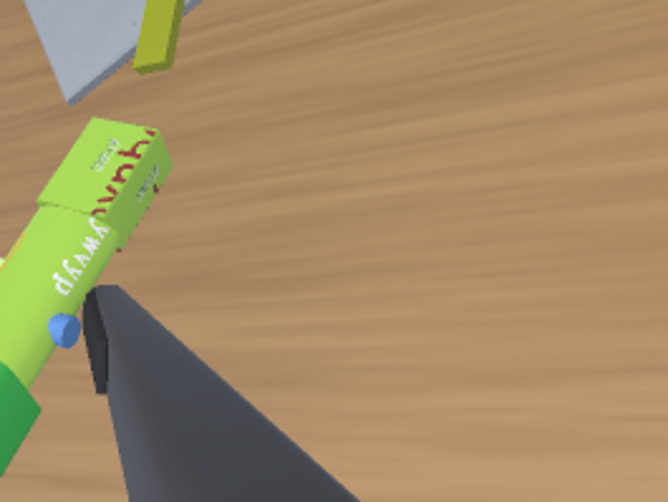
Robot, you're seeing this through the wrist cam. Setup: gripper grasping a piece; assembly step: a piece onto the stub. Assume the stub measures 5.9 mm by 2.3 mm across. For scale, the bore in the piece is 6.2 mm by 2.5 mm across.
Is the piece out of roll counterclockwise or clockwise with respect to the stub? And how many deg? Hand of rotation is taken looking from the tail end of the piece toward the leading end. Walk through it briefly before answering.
Across its leading end, its midline runs from (100, 134) to (168, 147)
Matched to the stub, that would run from (104, 139) to (165, 142)
So it's rolled about 12° clockwise
=> clockwise, 12 degrees
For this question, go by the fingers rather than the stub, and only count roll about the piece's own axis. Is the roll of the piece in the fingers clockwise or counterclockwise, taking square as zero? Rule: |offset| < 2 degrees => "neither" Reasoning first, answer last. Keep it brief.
Across its leading end, its midline runs from (100, 134) to (168, 147)
Square in the fingers, that would run from (98, 122) to (169, 159)
So it's rolled about 27° counterclockwise
=> counterclockwise
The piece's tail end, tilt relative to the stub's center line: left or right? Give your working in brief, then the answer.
Leading end at (133, 141)
30 mm back along its center line: (29, 301)
If it were straight, that would be at (95, 333)
The difference has a component of 70.1 px left
At about 7.26 px/mm, that's 70.1 / 7.26 = 9.7 mm
Its tail end leans asin(9.7 / 30) = 19° that way, so its leading end points right
=> left
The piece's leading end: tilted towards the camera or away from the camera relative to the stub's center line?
away
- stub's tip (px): (152, 68)
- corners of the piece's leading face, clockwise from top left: (92, 115), (160, 128), (175, 166), (109, 152)
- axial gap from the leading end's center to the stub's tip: 13.5 mm
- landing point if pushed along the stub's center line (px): (149, 62)
